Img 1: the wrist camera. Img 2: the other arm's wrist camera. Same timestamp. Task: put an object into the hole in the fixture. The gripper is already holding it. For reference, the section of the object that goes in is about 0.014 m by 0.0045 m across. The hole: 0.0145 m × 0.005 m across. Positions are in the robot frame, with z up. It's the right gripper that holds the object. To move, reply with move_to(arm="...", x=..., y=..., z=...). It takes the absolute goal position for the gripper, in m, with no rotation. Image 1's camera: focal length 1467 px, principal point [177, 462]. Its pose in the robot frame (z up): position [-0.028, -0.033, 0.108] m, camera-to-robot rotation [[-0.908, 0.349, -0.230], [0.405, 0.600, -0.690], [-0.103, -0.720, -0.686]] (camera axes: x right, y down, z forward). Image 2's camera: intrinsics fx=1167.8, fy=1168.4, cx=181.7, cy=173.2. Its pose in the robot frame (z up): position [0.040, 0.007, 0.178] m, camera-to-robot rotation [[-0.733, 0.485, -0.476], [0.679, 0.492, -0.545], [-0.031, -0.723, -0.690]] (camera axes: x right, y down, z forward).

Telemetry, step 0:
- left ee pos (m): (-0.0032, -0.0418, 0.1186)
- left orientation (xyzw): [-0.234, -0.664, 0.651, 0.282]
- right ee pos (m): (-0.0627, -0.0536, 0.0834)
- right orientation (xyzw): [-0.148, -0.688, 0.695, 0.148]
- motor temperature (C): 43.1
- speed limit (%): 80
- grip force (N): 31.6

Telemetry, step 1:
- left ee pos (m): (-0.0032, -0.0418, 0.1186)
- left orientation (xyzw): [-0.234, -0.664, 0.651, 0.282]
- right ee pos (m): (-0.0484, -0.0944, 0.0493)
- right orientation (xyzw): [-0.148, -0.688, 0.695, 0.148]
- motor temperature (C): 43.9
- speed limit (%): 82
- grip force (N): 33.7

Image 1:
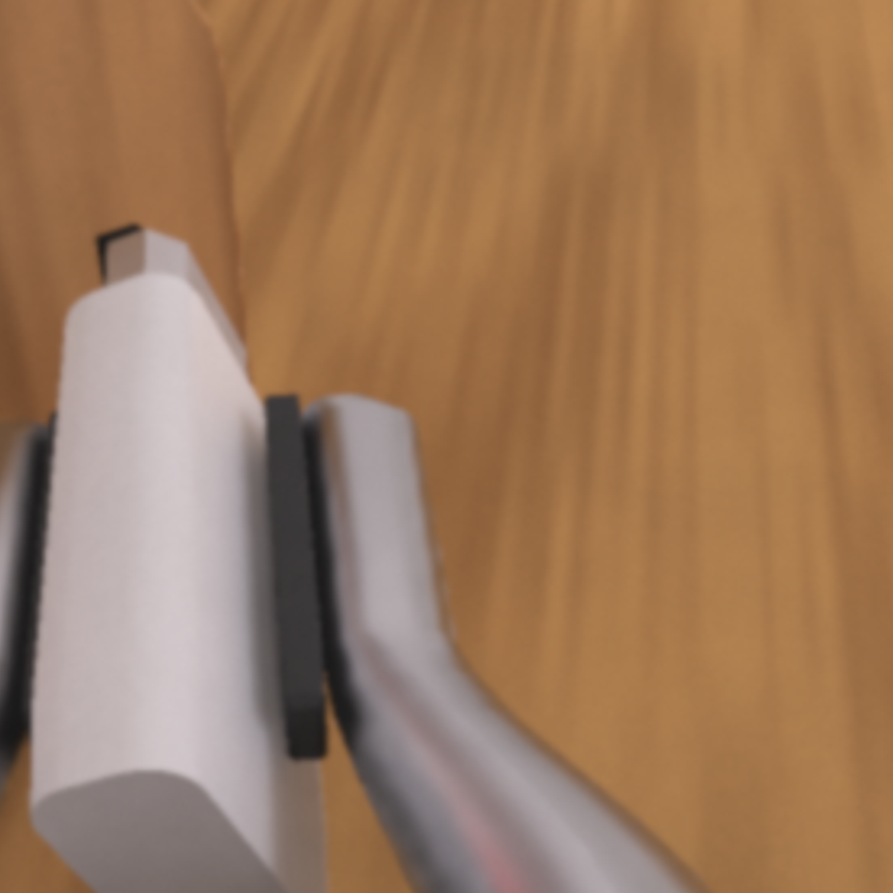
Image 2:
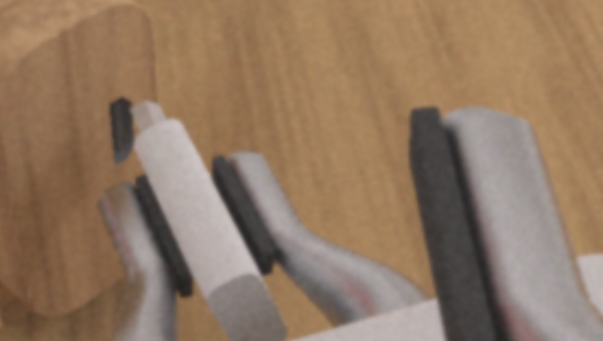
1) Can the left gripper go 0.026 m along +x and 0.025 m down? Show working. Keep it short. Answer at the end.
Now at (-0.0032, -0.0418, 0.1186)
Move by (0.0260, 0.0000, -0.0250)
x: -0.0032 + 0.0260 = 0.0228
y: -0.0418 + 0.0000 = -0.0418
z: 0.1186 - 0.0250 = 0.0936
=> move_to(arm="left", x=0.0228, y=-0.0418, z=0.0936)

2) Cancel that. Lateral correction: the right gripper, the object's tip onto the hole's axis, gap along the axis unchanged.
move_to(arm="right", x=-0.0481, y=-0.0944, z=0.0436)

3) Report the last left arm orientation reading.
[-0.234, -0.664, 0.651, 0.282]
